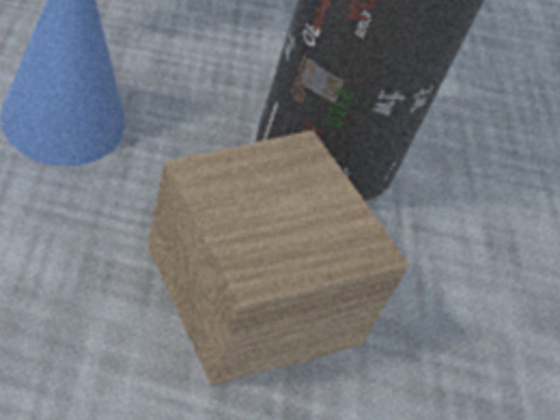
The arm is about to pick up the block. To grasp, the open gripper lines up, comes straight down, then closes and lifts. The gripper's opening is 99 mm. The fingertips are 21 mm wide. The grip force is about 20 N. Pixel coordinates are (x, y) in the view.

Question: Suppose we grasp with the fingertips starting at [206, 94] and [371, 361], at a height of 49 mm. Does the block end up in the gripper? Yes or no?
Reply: No
